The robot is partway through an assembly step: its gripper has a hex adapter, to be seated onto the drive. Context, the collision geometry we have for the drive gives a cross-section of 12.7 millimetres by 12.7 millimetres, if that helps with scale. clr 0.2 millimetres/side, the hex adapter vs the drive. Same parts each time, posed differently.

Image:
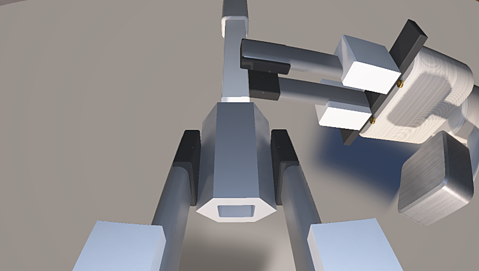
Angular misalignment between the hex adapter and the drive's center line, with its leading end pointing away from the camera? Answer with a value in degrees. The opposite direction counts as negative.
0

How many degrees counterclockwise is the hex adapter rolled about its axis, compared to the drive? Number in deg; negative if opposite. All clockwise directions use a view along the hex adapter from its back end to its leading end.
0

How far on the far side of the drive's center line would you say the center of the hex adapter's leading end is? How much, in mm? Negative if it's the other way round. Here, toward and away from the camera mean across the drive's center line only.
0.0

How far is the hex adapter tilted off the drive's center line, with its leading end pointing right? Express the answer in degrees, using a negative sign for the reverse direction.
0
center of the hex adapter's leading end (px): x=235, y=121
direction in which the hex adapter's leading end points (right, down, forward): [-0.01, -0.81, 0.59]

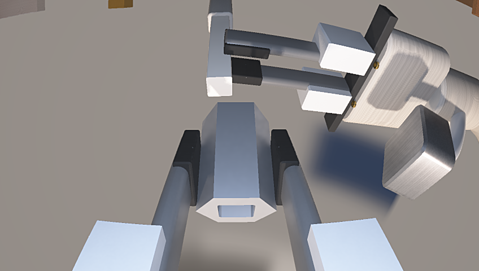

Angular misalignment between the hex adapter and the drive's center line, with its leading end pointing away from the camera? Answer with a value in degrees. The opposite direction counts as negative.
-3

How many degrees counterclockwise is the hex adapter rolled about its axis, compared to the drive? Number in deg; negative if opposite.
0

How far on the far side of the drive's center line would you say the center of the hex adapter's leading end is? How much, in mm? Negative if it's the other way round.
0.2

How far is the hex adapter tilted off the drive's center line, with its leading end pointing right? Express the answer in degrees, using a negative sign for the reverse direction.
2
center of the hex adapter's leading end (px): x=235, y=121
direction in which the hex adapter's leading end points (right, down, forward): [-0.01, -0.81, 0.59]

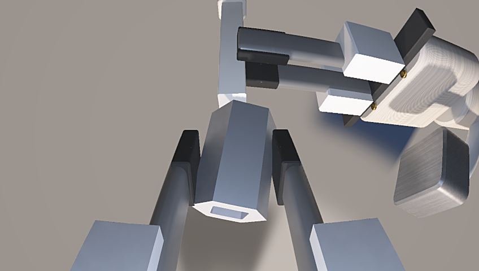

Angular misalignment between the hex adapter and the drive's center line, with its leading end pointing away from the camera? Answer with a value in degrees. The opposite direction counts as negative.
3

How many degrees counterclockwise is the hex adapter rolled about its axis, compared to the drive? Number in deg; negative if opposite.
-12

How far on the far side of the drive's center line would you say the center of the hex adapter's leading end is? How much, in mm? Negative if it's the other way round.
-0.1

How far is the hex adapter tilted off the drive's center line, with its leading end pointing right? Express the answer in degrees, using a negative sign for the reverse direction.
10
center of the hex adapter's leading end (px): x=244, y=119
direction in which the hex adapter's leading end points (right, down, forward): [0.15, -0.85, 0.50]

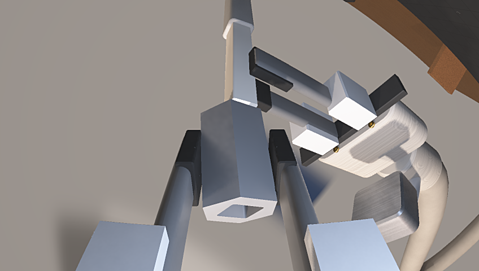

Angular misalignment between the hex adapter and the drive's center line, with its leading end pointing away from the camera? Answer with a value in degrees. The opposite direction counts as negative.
-2

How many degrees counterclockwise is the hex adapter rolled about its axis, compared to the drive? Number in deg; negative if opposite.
-8

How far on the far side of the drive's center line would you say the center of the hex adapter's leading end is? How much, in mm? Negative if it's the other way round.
-3.3

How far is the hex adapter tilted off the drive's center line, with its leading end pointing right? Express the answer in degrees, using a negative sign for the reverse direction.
-4
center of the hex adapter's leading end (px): x=231, y=121
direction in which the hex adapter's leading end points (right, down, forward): [-0.09, -0.82, 0.57]

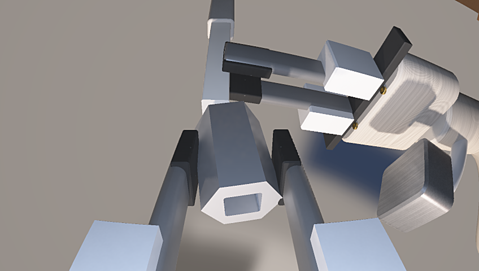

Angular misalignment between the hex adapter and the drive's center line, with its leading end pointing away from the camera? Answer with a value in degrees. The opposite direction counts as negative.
9

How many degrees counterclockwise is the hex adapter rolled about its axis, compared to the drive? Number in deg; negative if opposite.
3

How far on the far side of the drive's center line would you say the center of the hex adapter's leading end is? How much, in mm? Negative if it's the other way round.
0.1

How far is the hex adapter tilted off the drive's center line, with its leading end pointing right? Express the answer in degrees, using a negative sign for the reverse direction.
-8
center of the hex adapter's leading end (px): x=227, y=124
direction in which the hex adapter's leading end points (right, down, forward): [-0.16, -0.70, 0.70]

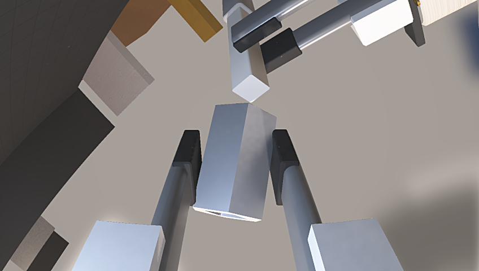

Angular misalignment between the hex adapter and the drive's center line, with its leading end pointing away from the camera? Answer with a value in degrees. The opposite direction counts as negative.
-14

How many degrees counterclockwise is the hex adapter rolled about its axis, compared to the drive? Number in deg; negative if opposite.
-23

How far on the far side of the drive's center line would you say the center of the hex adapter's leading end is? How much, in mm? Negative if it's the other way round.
3.7

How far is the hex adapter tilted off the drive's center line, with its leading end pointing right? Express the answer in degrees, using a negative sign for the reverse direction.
15
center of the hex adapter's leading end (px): x=244, y=118
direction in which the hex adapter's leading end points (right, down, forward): [0.17, -0.91, 0.37]

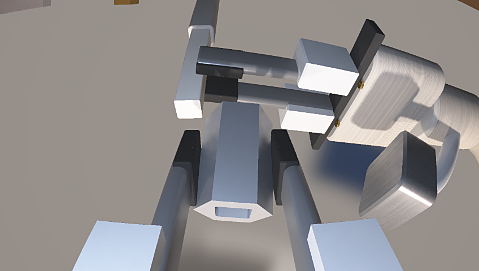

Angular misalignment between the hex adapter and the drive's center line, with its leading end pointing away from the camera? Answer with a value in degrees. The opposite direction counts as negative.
-6

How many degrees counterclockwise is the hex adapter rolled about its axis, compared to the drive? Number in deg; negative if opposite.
-3

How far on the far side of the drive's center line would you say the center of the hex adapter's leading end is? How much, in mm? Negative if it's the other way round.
-8.7

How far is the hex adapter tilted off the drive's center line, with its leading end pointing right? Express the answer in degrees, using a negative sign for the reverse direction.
3
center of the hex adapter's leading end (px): x=239, y=120
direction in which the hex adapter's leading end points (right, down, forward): [0.06, -0.84, 0.54]
